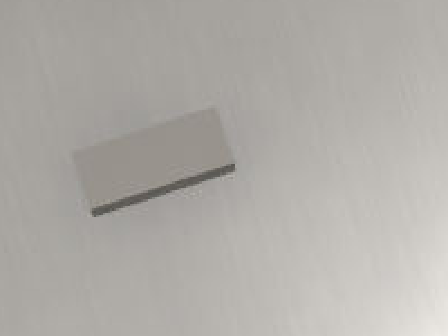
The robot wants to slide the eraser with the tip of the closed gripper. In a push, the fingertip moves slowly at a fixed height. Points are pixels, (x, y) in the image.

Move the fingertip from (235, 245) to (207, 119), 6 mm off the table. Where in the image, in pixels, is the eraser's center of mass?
(154, 161)

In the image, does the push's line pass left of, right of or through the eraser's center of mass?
Right of it

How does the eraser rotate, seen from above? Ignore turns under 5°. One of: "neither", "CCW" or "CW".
CCW
